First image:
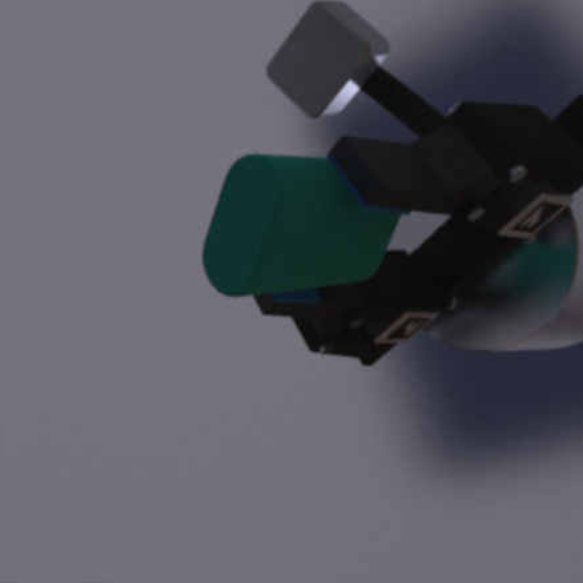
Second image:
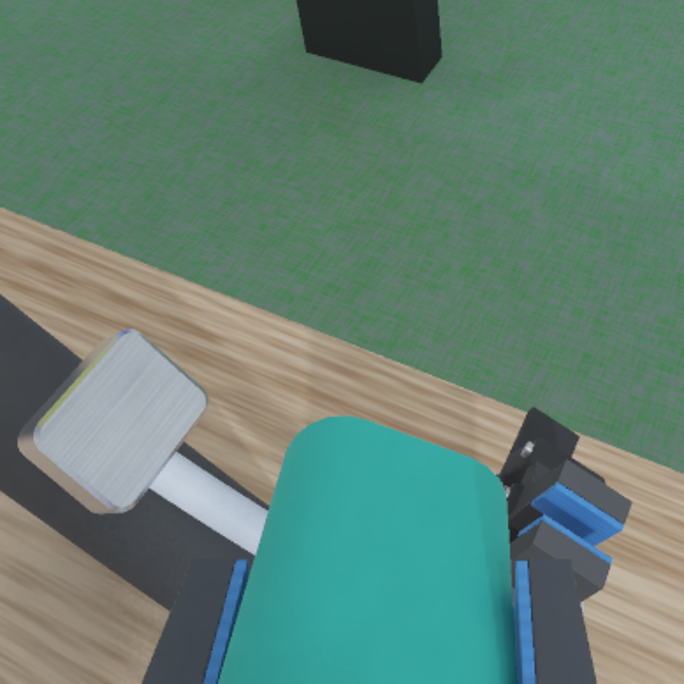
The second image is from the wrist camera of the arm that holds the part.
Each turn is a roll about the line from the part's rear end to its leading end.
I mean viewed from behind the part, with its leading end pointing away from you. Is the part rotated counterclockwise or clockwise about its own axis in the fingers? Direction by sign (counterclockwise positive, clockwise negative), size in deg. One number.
-22.1
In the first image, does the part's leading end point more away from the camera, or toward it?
Toward
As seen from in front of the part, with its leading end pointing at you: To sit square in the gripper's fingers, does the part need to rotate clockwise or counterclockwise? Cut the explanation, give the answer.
Clockwise
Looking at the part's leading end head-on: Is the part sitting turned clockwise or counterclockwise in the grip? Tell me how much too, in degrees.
Counterclockwise, 22.1°
